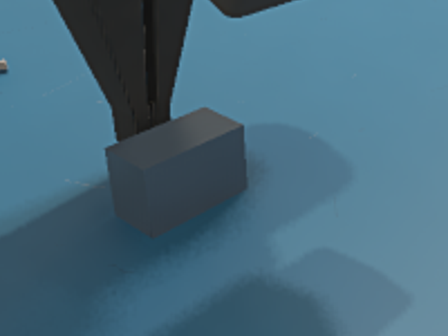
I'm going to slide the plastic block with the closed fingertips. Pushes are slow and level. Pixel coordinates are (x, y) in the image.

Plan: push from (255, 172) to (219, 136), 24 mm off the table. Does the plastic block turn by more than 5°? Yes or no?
Yes
